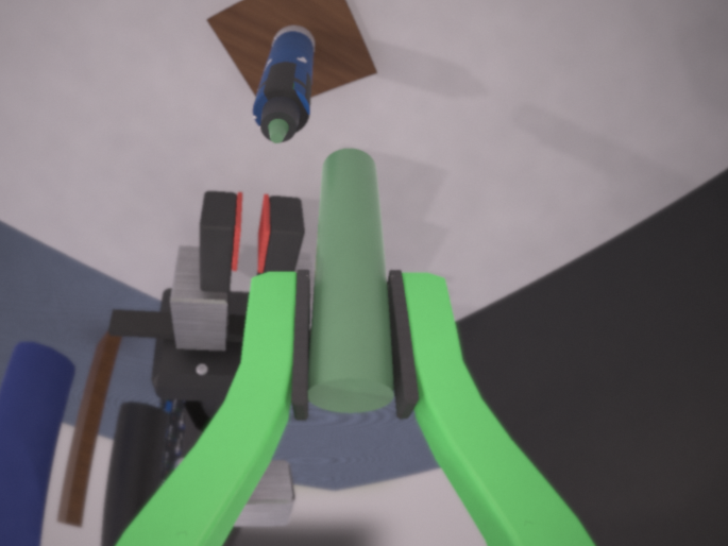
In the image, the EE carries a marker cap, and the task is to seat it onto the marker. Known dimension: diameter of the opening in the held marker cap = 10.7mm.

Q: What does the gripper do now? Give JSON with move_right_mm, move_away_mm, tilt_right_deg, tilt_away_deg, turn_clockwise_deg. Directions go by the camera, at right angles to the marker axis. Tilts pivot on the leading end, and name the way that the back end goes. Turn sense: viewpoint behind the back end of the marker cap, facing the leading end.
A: {"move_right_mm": -17.6, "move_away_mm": -6.8, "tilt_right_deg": 2, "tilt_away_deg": 0, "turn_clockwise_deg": 0}
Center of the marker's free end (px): (276, 138)
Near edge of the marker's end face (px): (276, 133)
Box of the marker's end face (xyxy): [270, 133, 282, 143]
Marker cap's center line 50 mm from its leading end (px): (350, 352)
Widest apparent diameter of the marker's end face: 13 px
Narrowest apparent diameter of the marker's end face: 11 px
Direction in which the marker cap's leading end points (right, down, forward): [0.04, -0.80, 0.60]
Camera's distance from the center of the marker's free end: 10.0 cm
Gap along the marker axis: 3.1 mm
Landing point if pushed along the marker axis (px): (348, 163)
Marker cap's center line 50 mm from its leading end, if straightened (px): (362, 354)
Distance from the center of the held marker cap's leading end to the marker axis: 18.9 mm
